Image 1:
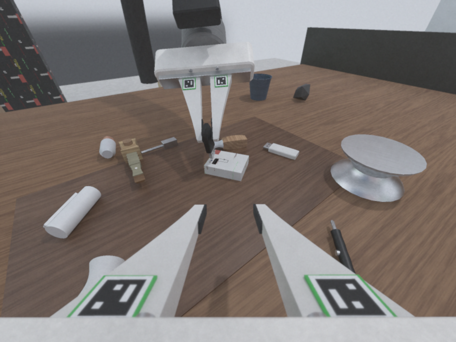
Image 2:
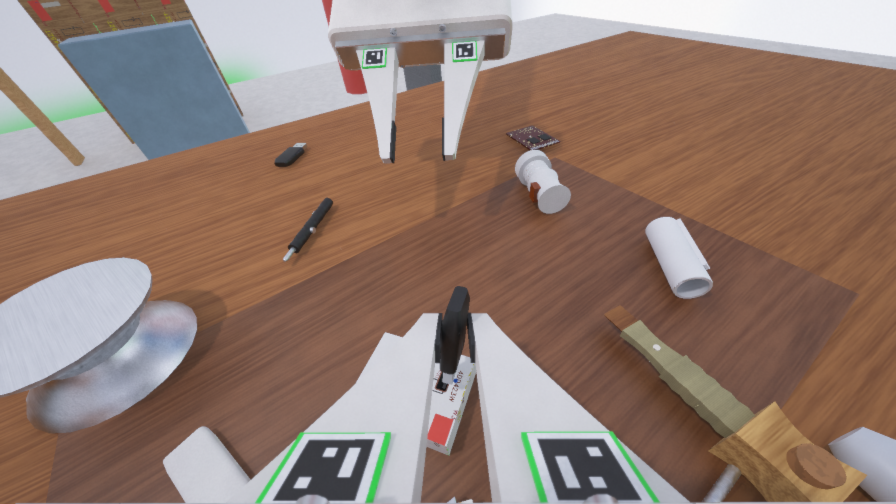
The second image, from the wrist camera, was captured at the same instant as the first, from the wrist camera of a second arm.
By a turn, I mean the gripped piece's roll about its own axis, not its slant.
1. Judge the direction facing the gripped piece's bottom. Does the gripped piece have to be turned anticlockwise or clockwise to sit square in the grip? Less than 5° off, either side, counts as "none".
Clockwise
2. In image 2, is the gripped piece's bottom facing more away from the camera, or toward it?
Away
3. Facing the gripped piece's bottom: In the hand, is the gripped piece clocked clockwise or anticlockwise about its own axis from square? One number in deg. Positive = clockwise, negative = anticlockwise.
-15
